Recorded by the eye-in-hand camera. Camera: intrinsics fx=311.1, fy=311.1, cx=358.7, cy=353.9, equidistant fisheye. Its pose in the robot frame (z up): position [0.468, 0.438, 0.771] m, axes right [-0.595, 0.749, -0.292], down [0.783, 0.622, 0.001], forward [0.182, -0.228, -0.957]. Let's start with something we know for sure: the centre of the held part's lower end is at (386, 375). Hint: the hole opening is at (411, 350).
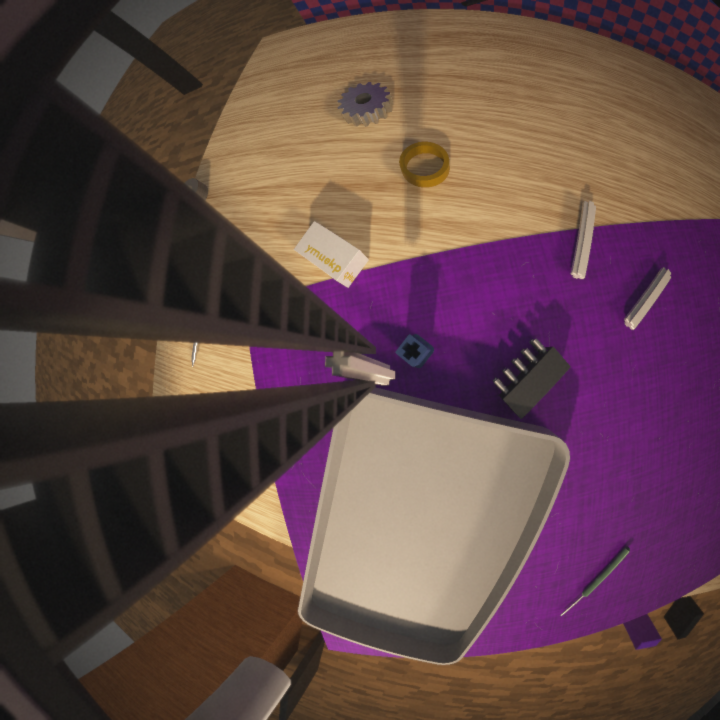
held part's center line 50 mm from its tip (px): (342, 362)
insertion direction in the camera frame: [0.29, 0.00, 0.96]
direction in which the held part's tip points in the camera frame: [0.37, 0.14, 0.92]
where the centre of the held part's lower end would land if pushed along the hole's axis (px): (392, 373)
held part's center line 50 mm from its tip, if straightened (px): (354, 385)
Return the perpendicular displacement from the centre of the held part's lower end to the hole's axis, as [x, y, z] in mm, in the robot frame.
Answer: [-15.6, 0.5, 0.0]
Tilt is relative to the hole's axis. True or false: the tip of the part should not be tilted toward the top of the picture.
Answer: False
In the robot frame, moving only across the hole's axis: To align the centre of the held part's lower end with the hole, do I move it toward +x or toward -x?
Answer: -x
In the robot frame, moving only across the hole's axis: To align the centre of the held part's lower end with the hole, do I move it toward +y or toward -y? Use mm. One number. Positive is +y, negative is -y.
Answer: 0.5
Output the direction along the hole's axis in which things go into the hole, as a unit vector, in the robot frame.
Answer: [0.00, 0.00, -1.00]
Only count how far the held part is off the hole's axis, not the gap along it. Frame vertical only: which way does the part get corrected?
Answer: Toward the top
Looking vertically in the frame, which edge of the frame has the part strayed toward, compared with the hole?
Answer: The bottom edge
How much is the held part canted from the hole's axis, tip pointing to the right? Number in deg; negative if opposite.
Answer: 5
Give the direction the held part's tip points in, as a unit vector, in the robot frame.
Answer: [0.06, 0.15, -0.99]
